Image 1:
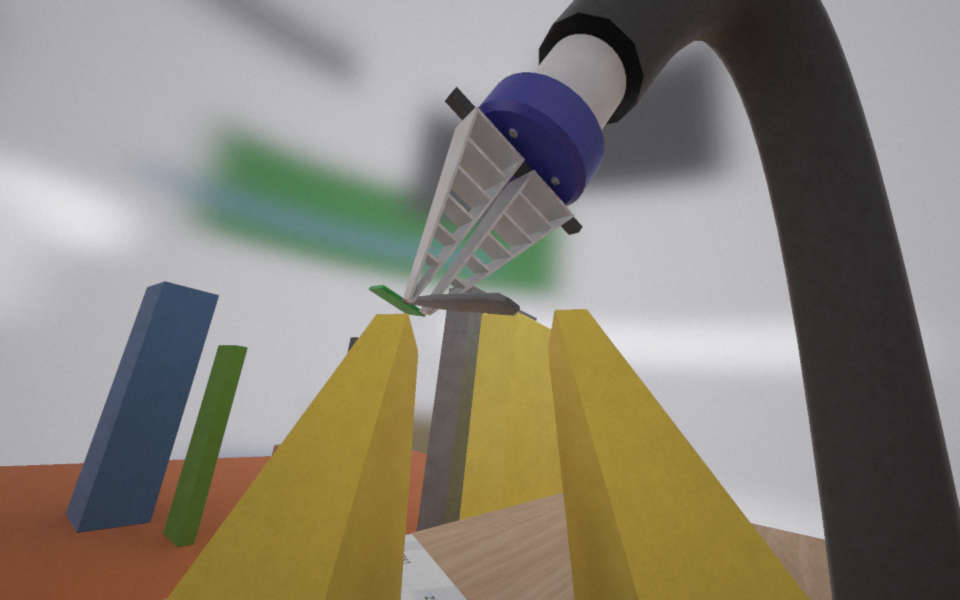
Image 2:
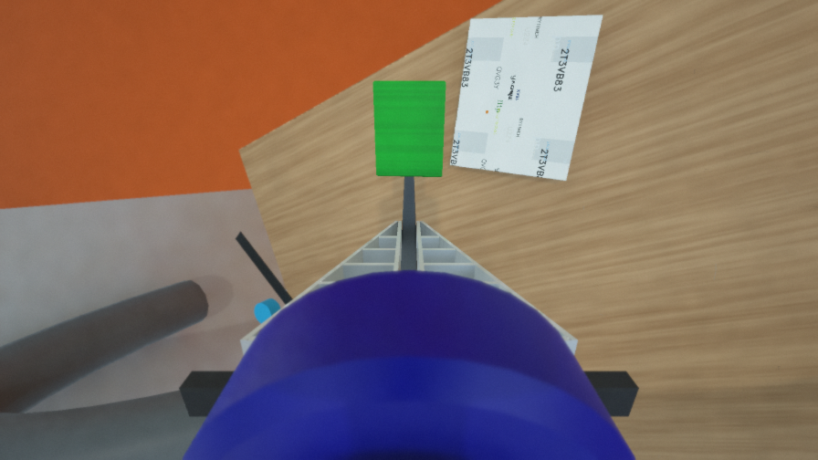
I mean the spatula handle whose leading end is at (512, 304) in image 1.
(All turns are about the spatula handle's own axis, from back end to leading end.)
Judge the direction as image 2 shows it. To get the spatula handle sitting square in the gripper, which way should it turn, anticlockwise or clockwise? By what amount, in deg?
4° anticlockwise
